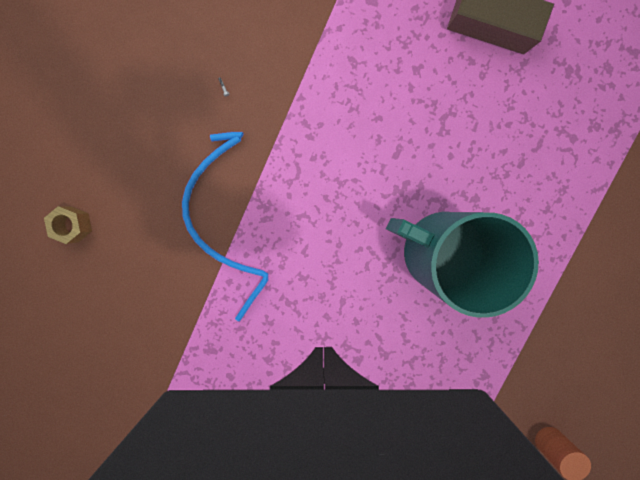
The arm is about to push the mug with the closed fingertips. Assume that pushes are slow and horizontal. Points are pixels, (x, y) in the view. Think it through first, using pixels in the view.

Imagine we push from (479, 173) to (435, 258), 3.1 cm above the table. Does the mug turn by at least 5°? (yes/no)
Center of mass: (452, 253)
Looking along the push, its line passes 1.0 cm right of the center of mass.
Pushing on the right turns it counterclockwise.
Answer: yes
